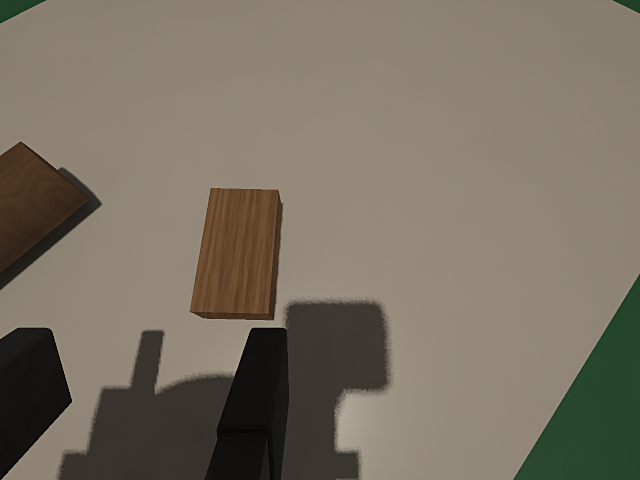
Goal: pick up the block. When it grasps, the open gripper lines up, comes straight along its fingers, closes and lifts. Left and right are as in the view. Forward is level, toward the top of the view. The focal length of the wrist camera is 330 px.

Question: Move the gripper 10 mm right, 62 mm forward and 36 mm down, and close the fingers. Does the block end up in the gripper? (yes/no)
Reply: yes
